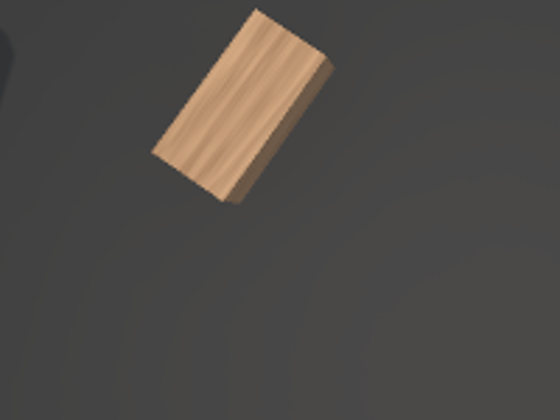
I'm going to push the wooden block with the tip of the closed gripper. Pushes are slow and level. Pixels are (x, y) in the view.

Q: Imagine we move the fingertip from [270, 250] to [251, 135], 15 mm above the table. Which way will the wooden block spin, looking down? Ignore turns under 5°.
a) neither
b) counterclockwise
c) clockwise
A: c
